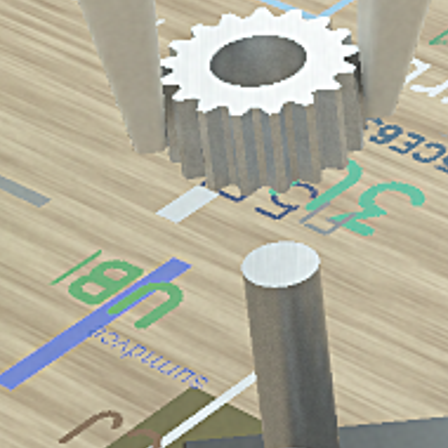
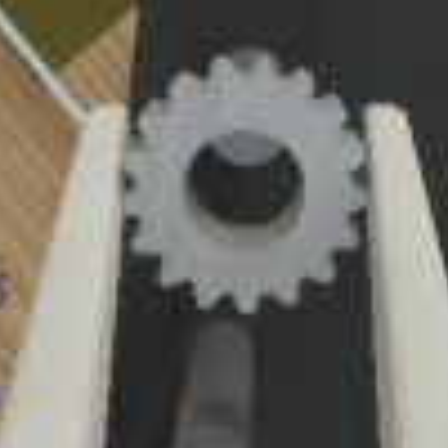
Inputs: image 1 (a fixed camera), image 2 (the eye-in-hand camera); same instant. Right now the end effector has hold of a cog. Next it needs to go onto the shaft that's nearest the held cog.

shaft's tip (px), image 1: [280, 264]
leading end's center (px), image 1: [267, 139]
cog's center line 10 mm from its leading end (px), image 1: [260, 78]
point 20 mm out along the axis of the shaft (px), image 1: [266, 148]
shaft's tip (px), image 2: [247, 124]
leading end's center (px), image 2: [245, 171]
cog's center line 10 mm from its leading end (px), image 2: [244, 186]
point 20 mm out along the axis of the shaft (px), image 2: [245, 146]
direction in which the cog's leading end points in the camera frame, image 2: [0.00, -0.14, 0.99]
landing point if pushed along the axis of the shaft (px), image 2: [248, 142]
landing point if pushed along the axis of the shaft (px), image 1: [283, 274]
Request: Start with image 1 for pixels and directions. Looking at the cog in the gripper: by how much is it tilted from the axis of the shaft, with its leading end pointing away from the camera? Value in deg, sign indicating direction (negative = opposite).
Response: 0
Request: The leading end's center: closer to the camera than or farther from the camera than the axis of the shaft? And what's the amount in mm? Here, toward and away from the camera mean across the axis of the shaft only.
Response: closer, 2.5 mm
